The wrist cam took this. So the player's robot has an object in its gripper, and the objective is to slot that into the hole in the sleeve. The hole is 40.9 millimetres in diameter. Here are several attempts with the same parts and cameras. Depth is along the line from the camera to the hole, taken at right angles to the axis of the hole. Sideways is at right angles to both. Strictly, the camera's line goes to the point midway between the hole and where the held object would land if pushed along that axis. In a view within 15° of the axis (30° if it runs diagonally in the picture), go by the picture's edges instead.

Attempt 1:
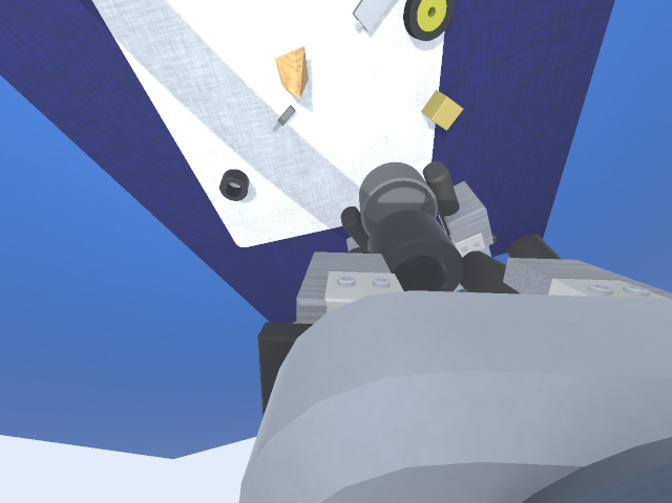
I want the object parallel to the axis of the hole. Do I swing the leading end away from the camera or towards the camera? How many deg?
towards, 0.2°
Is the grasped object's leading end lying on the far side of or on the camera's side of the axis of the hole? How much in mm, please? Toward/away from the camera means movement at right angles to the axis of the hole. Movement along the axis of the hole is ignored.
far side, 6.0 mm
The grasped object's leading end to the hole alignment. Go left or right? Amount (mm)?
right, 2.1 mm
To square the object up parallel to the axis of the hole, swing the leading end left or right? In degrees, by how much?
right, 1.7°
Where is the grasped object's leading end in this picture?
(405, 244)
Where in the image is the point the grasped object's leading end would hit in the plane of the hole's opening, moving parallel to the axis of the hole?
(398, 224)

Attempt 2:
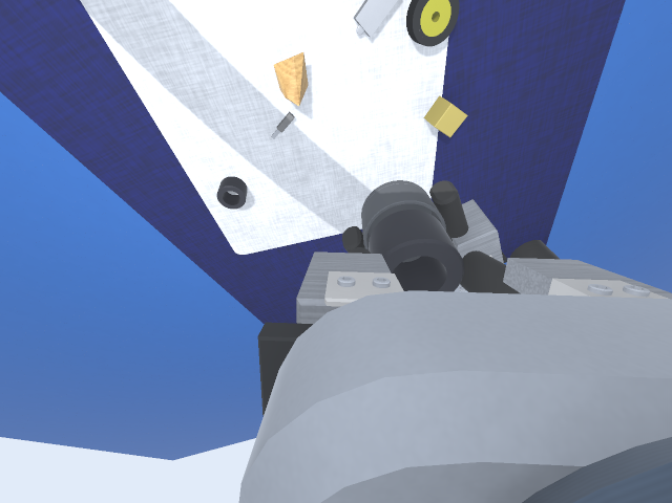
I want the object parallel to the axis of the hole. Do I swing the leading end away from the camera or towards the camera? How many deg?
0.0°
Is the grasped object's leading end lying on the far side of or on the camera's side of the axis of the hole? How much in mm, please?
0.0 mm
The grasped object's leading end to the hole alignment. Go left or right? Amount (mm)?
0.0 mm
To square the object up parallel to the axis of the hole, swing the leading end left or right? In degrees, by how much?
0.0°
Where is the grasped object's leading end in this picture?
(406, 243)
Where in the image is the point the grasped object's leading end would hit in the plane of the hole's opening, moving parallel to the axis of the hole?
(404, 238)

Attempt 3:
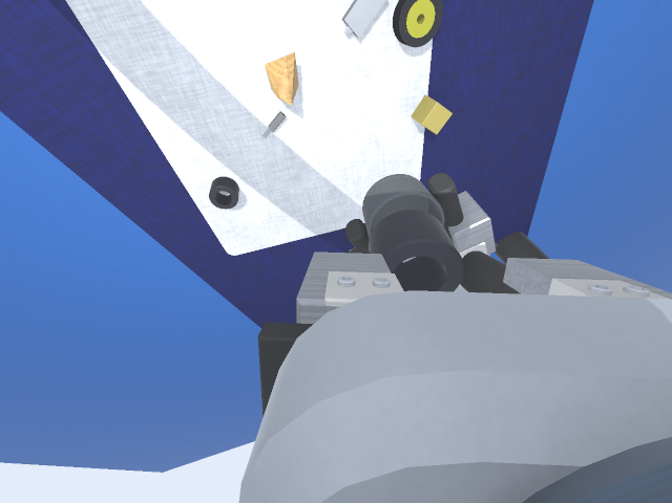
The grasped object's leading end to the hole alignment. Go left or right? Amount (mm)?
right, 3.5 mm
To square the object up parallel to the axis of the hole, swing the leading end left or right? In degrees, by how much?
left, 3.0°
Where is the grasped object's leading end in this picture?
(406, 243)
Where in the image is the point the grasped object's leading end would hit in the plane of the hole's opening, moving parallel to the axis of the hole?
(399, 228)

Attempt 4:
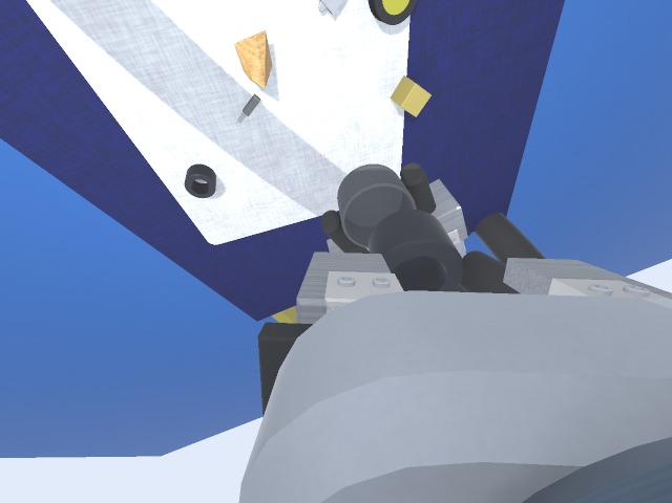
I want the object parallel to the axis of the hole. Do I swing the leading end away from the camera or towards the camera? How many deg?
towards, 6.3°
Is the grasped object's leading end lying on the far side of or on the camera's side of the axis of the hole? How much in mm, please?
far side, 6.5 mm
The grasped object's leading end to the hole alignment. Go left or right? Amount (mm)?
left, 7.8 mm
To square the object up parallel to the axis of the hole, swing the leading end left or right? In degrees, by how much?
left, 4.3°
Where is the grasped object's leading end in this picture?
(406, 243)
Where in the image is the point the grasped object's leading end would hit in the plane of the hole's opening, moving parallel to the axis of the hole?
(395, 221)

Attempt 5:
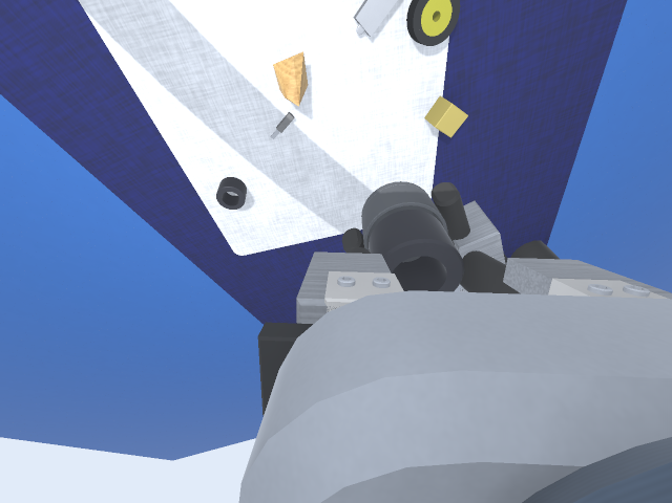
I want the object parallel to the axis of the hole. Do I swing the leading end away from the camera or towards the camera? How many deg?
0.0°
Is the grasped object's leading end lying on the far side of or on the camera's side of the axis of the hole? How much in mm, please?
far side, 0.1 mm
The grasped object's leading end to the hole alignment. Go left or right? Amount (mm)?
right, 0.1 mm
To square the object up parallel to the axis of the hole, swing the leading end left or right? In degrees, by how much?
0.0°
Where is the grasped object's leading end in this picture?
(406, 243)
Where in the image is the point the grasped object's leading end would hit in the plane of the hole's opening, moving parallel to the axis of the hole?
(405, 241)

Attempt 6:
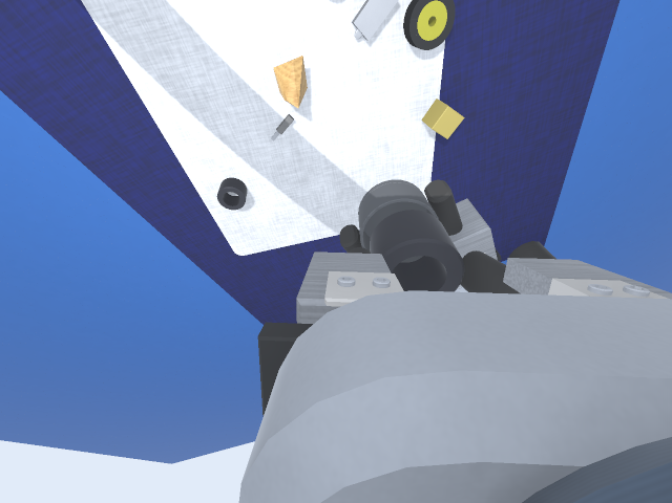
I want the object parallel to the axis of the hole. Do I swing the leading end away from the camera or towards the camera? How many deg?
towards, 0.5°
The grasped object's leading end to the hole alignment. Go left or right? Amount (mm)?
left, 2.3 mm
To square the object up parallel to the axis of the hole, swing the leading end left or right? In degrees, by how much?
left, 1.2°
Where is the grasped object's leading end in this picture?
(407, 244)
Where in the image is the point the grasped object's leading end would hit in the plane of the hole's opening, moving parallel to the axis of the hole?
(404, 235)

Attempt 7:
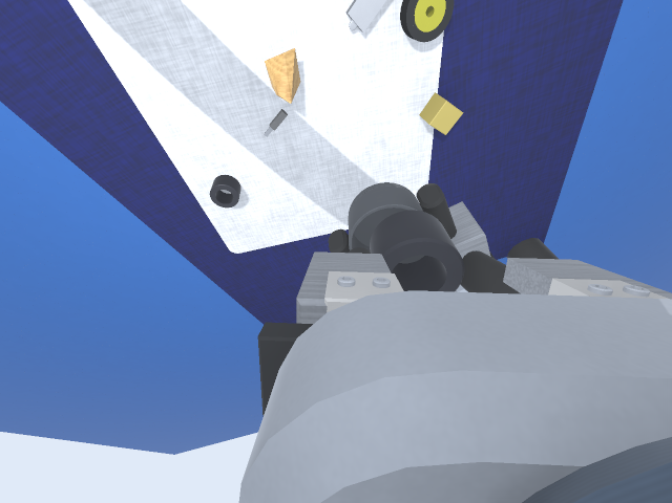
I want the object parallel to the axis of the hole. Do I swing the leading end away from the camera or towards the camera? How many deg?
towards, 2.7°
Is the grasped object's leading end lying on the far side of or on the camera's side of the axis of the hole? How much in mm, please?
far side, 3.4 mm
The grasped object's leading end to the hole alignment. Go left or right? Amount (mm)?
left, 8.2 mm
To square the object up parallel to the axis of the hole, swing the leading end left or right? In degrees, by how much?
left, 0.6°
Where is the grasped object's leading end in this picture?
(407, 244)
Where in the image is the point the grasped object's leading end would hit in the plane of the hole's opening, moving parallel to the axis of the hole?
(406, 243)

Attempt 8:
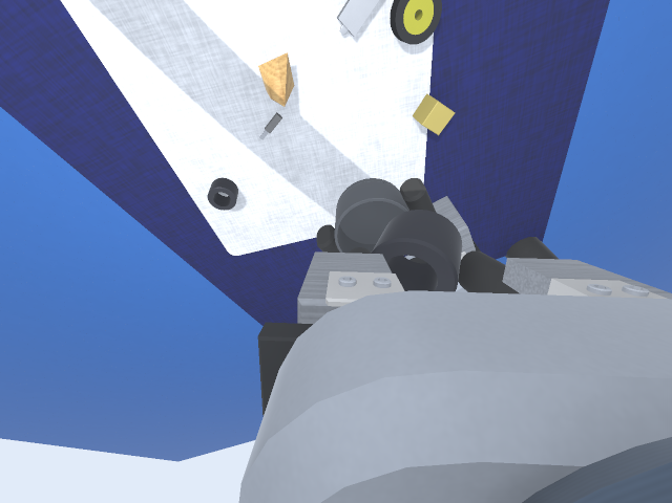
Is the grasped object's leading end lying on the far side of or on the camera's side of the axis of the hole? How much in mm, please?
far side, 8.2 mm
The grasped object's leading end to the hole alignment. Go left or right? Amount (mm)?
left, 21.4 mm
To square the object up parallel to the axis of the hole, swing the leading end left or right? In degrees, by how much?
left, 21.7°
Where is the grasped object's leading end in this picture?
(420, 244)
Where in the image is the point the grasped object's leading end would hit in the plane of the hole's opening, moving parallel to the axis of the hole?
(416, 236)
